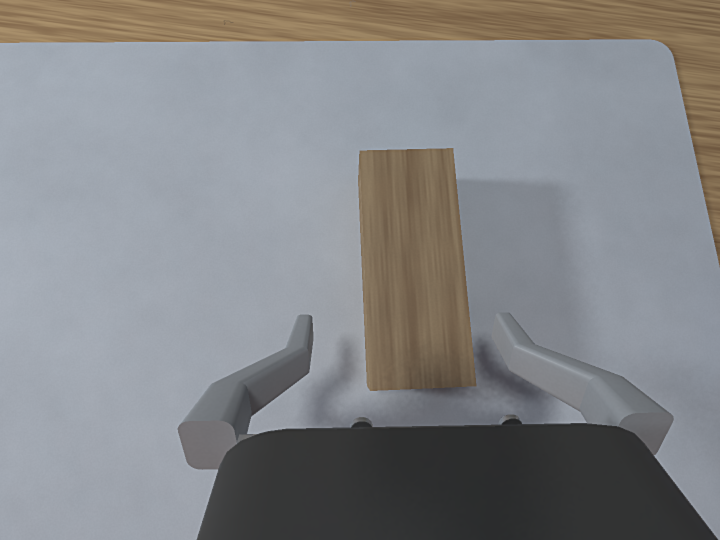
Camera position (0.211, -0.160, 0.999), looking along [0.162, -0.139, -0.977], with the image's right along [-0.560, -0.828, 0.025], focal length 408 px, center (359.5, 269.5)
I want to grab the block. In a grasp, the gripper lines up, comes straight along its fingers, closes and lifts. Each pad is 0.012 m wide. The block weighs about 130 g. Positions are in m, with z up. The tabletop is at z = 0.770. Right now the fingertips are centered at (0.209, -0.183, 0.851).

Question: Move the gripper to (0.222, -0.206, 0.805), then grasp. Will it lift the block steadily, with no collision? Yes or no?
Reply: Yes
